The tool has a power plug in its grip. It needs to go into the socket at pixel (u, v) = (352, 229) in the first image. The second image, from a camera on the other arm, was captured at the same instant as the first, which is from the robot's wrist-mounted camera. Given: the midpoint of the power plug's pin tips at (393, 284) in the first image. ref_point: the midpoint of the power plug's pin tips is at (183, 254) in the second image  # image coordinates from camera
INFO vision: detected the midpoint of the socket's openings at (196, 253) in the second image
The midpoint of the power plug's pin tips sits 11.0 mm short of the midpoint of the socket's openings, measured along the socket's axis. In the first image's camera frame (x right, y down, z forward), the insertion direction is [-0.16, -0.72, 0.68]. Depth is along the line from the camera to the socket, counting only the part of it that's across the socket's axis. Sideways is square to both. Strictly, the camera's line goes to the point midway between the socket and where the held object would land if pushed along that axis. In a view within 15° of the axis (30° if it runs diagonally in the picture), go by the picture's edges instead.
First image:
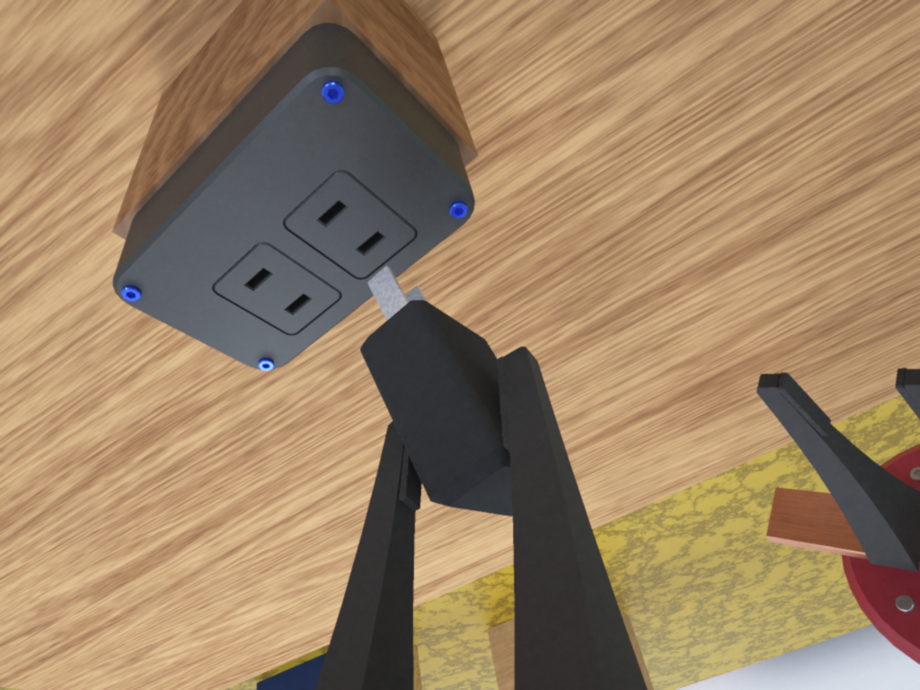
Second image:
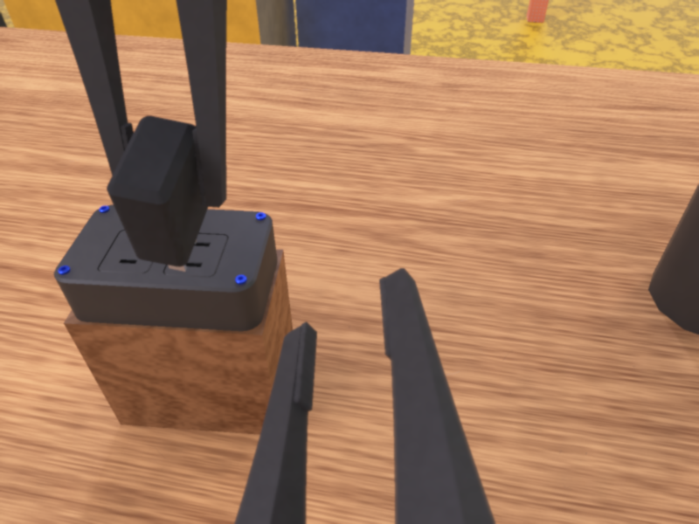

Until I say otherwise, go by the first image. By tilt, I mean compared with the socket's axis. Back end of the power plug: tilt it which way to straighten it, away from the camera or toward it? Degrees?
Toward the camera, 7°
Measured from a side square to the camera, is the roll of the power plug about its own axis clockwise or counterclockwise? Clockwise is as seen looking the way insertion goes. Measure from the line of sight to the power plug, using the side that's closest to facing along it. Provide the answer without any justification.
counterclockwise
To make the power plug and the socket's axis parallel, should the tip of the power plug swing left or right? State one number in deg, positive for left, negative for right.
-16
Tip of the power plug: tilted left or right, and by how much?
Left by 16°
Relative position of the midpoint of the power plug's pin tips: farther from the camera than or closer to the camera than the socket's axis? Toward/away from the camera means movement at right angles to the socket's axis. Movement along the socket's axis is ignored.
farther
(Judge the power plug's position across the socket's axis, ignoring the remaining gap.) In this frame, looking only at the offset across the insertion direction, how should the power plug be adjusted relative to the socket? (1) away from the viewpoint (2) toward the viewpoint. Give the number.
2
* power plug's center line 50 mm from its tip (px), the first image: (486, 453)
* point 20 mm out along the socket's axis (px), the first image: (356, 282)
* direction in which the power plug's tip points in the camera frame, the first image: [-0.43, -0.74, 0.52]
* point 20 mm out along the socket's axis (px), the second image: (186, 216)
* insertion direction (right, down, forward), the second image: [0.01, 0.72, 0.69]
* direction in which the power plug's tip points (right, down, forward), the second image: [-0.11, 0.49, 0.86]
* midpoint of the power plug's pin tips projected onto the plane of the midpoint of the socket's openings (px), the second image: (189, 275)
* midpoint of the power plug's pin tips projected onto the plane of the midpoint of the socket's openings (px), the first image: (390, 256)
